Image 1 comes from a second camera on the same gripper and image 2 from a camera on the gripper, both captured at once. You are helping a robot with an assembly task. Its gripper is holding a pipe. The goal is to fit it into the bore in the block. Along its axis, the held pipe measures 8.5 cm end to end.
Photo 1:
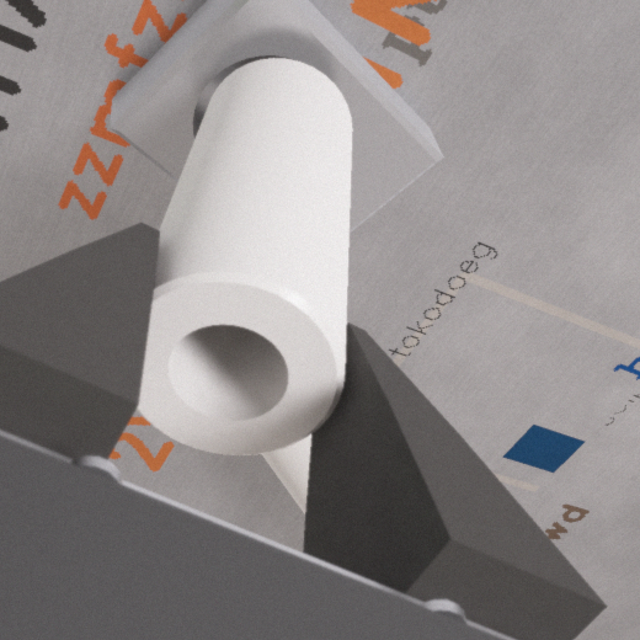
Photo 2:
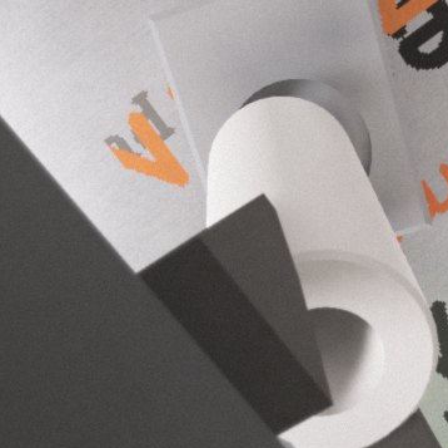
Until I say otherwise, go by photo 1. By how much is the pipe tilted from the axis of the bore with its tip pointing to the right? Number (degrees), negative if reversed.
9

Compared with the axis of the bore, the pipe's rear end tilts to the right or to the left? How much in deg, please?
left, 9°

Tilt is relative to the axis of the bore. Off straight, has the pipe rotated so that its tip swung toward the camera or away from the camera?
Away from the camera

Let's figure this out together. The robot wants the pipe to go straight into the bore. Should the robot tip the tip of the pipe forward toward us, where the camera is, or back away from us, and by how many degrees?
Forward toward us, 7 degrees.

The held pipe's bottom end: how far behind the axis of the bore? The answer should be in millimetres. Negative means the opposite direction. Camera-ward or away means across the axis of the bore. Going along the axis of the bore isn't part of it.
-3.1

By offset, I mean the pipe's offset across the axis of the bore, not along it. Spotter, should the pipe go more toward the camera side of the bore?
No
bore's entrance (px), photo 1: x=266, y=125
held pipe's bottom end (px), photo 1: x=278, y=131
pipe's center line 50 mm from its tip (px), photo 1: x=254, y=246
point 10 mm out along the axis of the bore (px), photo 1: x=270, y=147
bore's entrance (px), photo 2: x=298, y=155
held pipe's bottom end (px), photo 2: x=282, y=170
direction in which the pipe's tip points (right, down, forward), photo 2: [-0.12, -0.46, 0.88]
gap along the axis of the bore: 9.3 mm
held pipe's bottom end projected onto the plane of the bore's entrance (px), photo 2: x=284, y=165
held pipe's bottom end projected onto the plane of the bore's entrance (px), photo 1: x=274, y=111

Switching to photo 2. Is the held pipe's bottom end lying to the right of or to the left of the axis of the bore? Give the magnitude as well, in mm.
left, 3.1 mm

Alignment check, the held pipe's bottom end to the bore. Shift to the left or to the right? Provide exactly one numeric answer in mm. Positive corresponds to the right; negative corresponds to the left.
3.1

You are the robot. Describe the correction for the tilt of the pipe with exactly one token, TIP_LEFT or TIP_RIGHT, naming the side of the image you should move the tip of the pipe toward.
TIP_RIGHT

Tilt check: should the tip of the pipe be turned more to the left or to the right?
right
